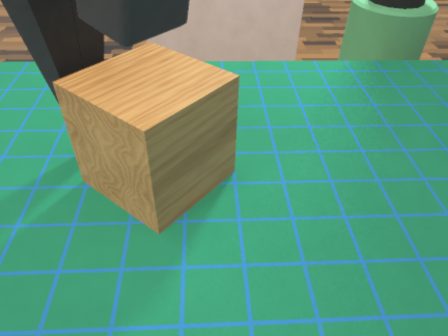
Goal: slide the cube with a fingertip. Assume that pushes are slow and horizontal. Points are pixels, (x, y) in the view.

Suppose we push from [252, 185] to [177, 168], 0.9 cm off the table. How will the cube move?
It slides along with almost no turn.
